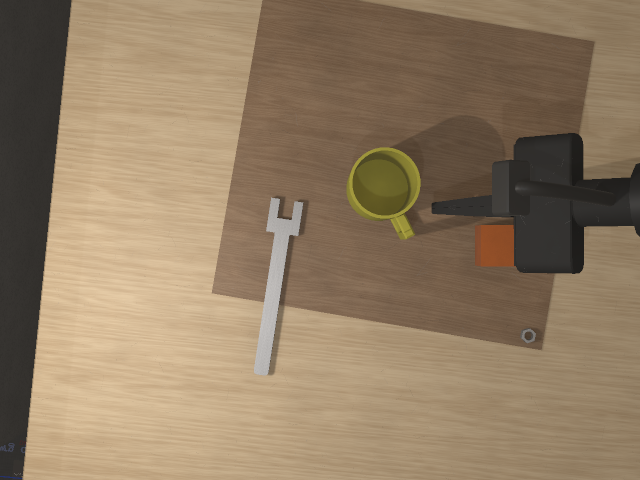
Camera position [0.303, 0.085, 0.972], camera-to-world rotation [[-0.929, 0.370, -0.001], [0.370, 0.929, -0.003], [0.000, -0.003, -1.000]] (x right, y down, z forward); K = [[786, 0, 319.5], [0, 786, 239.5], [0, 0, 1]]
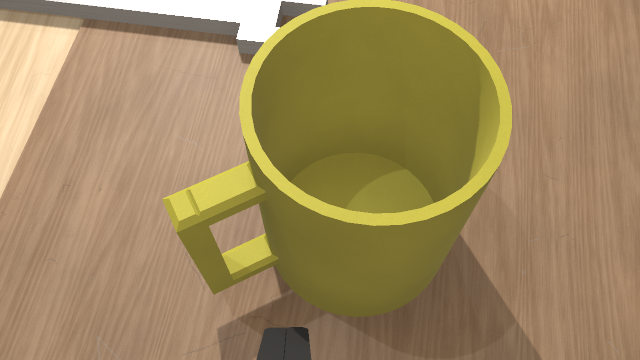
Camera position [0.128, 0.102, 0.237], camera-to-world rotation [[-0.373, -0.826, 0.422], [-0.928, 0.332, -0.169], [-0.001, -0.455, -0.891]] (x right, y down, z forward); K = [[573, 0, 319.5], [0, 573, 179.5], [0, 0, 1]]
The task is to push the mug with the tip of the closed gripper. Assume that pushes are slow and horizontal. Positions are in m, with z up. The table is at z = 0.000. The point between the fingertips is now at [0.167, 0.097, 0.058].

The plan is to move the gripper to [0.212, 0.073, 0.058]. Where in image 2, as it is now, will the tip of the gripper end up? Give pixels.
[305, 187]

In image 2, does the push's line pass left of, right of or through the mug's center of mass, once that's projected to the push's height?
Left of it

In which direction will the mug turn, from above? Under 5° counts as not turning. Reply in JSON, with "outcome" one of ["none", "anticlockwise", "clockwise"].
{"outcome": "clockwise"}

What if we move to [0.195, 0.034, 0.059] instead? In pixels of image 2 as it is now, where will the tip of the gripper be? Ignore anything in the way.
[429, 188]

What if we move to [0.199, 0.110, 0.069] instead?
[211, 245]
